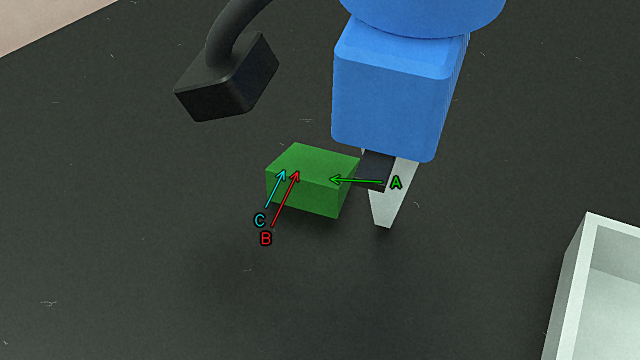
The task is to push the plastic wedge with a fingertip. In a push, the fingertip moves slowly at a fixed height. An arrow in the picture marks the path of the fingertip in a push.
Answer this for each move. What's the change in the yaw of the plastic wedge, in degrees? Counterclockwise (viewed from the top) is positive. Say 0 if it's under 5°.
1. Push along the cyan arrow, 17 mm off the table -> -27
